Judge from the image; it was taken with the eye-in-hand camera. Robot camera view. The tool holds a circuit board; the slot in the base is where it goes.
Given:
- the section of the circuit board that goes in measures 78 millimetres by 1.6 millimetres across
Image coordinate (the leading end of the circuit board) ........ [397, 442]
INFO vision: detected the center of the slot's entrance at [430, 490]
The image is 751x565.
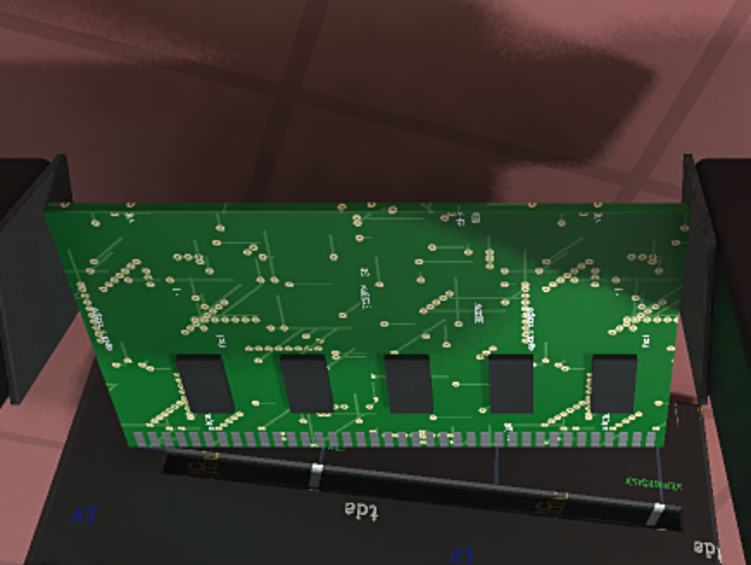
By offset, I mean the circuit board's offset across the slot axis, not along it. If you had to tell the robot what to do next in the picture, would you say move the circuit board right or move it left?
I'd say move it right.

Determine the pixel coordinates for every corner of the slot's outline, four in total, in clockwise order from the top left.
[169, 450], [678, 508], [680, 529], [163, 471]

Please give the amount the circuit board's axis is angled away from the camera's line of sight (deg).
32.4°

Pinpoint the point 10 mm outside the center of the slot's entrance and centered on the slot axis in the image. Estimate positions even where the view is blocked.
[441, 456]

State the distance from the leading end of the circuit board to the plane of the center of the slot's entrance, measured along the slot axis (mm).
11.4 mm

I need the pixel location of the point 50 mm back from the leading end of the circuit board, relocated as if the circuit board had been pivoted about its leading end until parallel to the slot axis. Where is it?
[455, 224]

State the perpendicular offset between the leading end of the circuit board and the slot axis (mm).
6.9 mm
